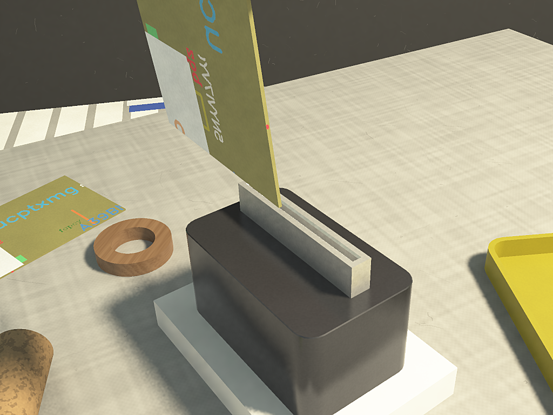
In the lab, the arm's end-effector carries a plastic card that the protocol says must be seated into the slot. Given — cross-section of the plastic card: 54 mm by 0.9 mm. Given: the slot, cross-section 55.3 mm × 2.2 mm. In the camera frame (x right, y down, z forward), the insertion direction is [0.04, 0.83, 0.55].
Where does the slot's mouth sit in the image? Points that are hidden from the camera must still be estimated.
(298, 217)
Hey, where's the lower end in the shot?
(219, 160)
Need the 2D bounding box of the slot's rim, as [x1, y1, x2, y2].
[248, 181, 357, 259]
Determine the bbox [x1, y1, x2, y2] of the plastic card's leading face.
[171, 123, 278, 206]
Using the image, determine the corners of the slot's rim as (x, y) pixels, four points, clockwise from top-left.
(248, 183), (254, 181), (357, 256), (352, 259)
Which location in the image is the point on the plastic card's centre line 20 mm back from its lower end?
(205, 94)
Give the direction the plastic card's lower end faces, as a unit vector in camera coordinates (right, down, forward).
[0.12, 0.77, 0.63]
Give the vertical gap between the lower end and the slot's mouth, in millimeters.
36
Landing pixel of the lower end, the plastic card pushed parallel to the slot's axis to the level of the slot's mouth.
(230, 267)
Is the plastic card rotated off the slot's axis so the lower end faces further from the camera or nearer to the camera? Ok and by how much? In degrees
6° further
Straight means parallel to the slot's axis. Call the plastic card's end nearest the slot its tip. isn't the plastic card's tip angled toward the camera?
no
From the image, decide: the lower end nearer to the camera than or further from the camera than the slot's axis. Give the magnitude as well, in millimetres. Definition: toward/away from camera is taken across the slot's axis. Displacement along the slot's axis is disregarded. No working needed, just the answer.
24 mm nearer
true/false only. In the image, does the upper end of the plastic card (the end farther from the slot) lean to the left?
true
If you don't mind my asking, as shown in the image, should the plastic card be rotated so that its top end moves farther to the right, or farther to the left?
Its top end should move 5° farther to the right.
